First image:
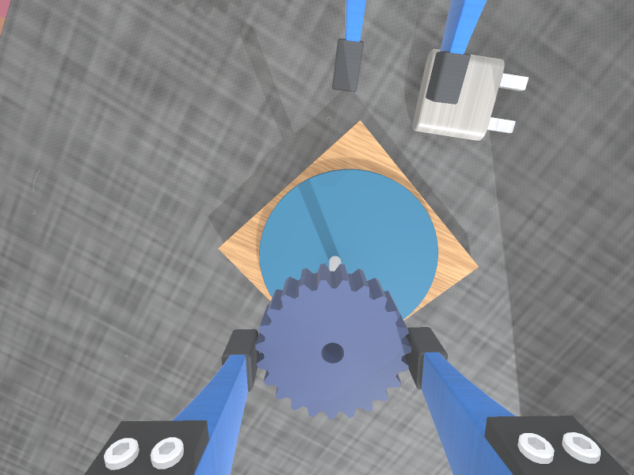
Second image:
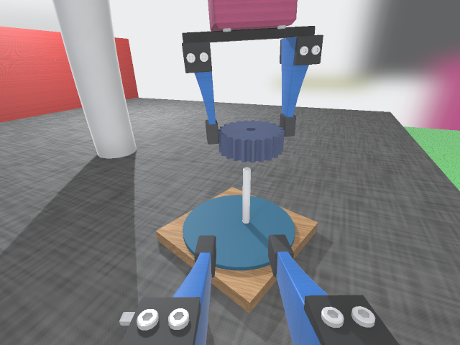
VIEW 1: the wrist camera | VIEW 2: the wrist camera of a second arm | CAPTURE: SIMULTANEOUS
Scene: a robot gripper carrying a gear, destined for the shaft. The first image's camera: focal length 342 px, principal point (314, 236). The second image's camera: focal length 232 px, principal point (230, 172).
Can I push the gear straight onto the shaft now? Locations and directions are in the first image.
No. Tilt the gear's back end 3 degrees away from the camera, pivoting on its leading end. Move the gear 2.9 mm right. Then push it straight on.
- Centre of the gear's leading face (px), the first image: (331, 328)
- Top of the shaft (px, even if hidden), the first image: (337, 306)
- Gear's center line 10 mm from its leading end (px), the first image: (332, 342)
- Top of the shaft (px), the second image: (246, 168)
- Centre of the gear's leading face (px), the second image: (250, 149)
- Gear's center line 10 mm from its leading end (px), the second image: (250, 137)
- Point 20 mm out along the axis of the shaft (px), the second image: (247, 146)
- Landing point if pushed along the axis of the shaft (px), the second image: (250, 167)
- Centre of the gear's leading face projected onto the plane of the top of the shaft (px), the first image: (330, 307)

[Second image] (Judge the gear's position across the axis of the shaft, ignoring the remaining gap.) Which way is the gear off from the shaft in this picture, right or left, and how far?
Right, 2.7 mm

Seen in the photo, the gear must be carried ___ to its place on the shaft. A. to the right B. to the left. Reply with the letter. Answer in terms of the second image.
B

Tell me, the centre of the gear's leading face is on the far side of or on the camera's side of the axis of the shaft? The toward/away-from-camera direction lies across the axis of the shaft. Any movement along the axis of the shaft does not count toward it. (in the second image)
Far side
